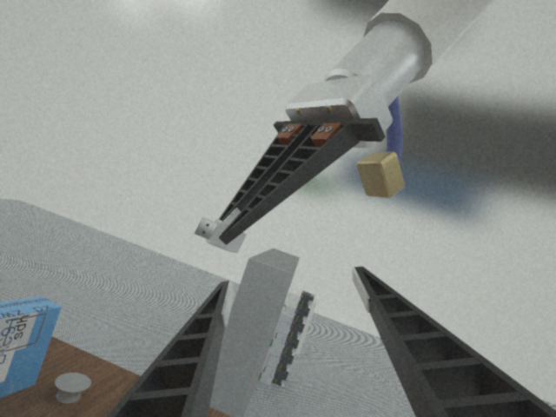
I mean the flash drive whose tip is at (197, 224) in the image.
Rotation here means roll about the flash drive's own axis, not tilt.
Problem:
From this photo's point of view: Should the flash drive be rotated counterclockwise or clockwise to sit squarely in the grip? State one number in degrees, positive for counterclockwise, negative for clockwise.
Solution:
4
